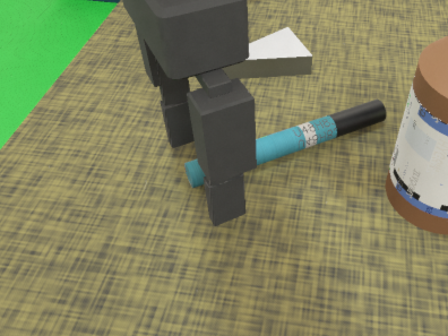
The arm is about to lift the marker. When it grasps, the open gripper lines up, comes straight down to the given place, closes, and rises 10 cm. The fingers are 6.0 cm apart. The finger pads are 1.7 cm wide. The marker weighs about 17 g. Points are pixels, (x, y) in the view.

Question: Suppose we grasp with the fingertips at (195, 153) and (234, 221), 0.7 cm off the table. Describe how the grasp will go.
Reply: It's held firmly, and lifts cleanly.
